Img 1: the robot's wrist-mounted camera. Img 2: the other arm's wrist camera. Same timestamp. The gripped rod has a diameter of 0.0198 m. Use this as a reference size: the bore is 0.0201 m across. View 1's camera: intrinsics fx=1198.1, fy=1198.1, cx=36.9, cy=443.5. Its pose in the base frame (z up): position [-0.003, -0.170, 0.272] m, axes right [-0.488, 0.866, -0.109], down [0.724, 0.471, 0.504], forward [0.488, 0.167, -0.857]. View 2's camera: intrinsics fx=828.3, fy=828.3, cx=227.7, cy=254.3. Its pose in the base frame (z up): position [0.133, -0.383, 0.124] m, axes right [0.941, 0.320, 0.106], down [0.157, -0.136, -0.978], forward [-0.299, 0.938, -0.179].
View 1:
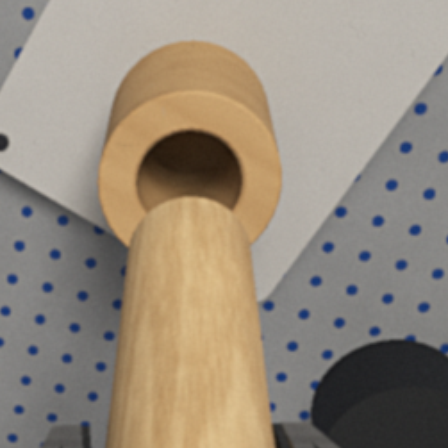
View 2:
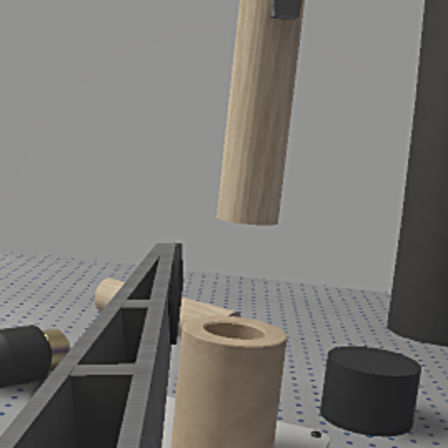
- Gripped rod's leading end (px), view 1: (189, 256)
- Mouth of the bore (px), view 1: (189, 184)
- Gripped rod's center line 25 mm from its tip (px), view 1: (189, 320)
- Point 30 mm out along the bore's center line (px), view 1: (188, 241)
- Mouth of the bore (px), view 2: (235, 329)
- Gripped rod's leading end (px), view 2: (247, 220)
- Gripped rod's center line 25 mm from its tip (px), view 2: (256, 142)
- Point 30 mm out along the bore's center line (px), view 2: (245, 240)
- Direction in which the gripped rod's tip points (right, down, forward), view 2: [-0.11, 0.98, 0.18]
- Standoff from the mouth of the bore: 36.6 mm
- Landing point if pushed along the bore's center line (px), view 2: (235, 329)
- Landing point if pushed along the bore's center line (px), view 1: (189, 184)
